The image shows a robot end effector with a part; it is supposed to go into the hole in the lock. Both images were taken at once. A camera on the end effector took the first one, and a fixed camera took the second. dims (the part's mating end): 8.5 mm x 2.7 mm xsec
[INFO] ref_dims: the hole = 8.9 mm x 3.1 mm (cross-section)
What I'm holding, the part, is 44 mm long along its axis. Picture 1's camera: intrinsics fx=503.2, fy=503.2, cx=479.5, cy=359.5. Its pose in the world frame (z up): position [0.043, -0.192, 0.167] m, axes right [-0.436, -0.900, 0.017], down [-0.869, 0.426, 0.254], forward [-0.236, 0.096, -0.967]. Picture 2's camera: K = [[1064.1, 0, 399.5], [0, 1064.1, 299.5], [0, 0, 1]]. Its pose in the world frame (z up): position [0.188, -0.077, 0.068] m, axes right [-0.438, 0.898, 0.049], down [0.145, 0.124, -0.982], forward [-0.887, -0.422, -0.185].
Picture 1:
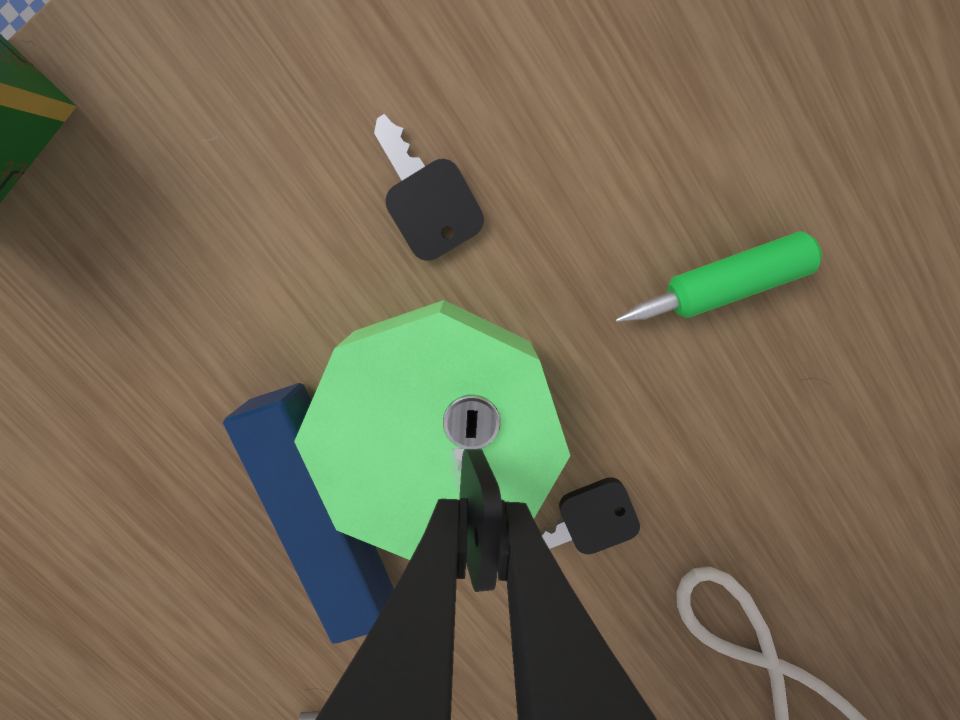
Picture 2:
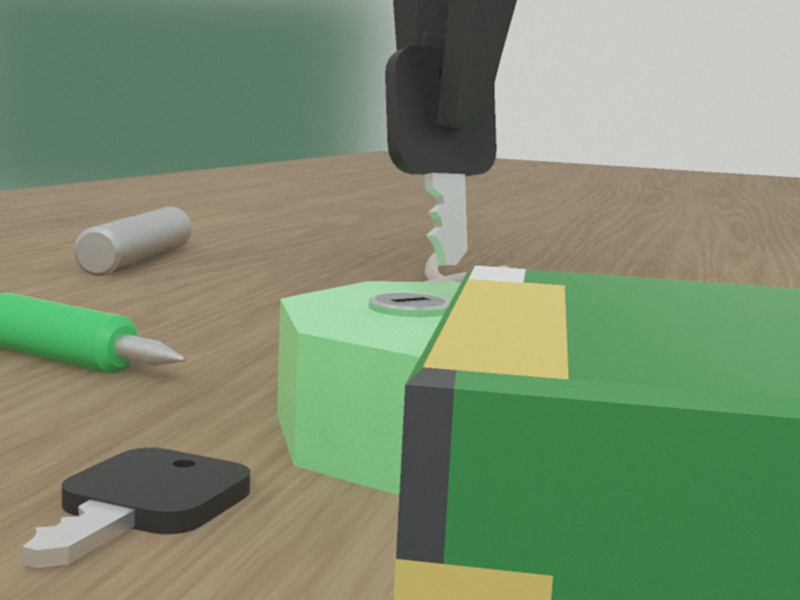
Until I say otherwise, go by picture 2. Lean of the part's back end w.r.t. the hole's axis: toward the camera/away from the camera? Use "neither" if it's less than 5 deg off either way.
Away
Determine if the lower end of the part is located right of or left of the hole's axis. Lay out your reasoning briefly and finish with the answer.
Tip at (447, 265), hole at (410, 299)
Gap along the axis ≈ 7.7 mm
Pushed straight in, it lands at (445, 301)
Its miss has a component of 34.9 px right
Scale that way ≈ 4.85 px/mm
Offset = 34.9 / 4.85 = 7.2 mm
Final answer: Right
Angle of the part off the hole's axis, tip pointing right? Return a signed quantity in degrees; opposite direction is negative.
5
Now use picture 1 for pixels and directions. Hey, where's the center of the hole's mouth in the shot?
(471, 424)
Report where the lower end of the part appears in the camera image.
(455, 452)
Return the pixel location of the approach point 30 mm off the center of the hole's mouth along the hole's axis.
(471, 471)
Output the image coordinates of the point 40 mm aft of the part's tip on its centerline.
(486, 540)
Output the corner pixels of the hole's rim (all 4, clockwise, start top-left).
(467, 409), (477, 410), (476, 438), (465, 437)
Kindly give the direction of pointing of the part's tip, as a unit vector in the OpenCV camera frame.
[-0.21, -0.29, 0.93]
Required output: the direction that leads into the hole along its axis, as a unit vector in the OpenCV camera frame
[-0.02, -0.25, 0.97]
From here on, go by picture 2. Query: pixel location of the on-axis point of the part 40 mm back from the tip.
(440, 69)
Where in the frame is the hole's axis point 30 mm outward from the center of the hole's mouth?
(418, 153)
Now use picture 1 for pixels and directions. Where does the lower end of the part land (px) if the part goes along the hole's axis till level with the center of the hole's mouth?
(456, 441)
